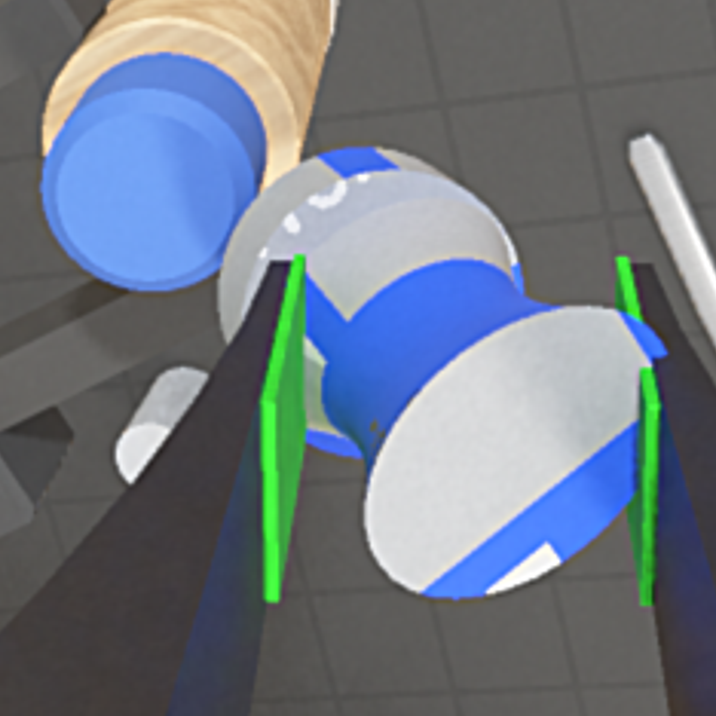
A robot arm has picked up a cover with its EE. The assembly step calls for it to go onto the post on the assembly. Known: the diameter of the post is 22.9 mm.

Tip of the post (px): [145, 197]
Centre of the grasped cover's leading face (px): [354, 284]
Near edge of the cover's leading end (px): [385, 149]
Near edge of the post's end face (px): [167, 116]
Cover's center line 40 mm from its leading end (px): [488, 416]
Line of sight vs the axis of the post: 23°
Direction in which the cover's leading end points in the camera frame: [-0.31, -0.10, 0.95]
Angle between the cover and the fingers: 20°
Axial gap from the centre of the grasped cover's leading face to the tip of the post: 5.7 mm
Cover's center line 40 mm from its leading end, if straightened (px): [328, 478]
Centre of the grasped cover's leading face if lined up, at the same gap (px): [136, 217]
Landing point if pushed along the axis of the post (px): [357, 262]
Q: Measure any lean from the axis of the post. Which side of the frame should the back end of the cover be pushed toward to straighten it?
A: Left
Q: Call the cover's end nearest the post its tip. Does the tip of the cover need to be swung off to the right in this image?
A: Yes.
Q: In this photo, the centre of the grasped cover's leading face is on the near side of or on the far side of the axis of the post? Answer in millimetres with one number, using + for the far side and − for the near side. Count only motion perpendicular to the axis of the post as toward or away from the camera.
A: 0.5
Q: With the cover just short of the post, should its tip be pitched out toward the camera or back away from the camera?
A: Out toward the camera
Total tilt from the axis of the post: 20°
